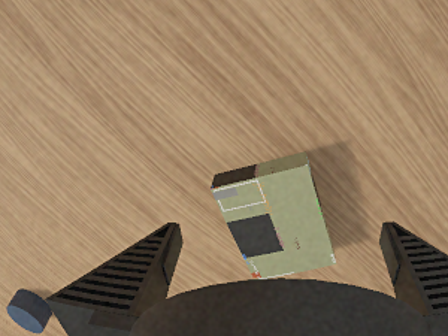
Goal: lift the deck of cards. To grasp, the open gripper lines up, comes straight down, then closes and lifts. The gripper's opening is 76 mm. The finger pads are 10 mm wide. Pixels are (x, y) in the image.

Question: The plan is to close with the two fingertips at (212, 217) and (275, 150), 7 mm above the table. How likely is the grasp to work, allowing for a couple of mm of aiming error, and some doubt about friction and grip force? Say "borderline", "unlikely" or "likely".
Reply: unlikely
